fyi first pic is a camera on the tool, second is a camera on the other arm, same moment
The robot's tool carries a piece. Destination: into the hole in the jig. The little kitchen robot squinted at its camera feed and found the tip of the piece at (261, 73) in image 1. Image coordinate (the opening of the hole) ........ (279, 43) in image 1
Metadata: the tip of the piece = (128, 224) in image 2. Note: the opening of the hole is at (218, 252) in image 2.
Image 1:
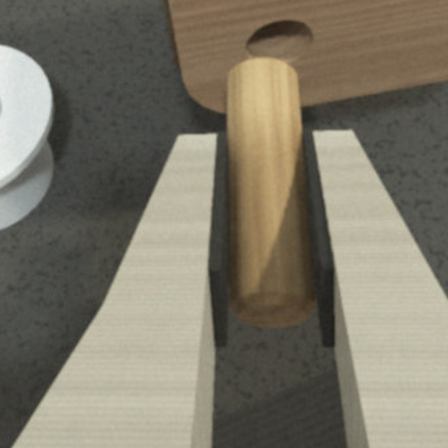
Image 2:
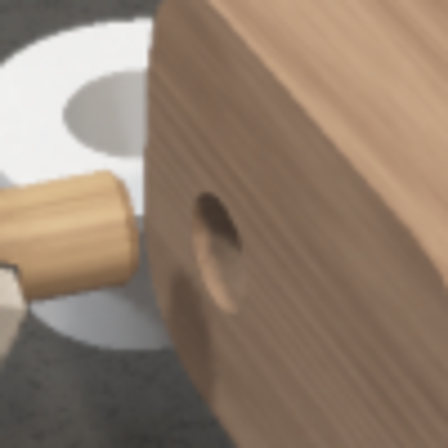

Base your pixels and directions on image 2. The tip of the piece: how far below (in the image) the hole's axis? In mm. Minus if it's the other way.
-4
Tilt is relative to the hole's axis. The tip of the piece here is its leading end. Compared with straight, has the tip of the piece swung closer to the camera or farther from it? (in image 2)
closer
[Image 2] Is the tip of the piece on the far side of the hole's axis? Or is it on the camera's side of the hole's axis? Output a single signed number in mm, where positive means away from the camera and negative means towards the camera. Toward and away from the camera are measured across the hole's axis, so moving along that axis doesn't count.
+2
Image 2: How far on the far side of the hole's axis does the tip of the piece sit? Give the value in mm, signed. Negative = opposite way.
+2
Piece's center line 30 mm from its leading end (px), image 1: (272, 300)
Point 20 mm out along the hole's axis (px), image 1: (316, 164)
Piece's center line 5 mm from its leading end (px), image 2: (67, 236)
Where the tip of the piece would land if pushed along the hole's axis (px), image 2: (199, 205)
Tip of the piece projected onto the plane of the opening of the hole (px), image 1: (252, 39)
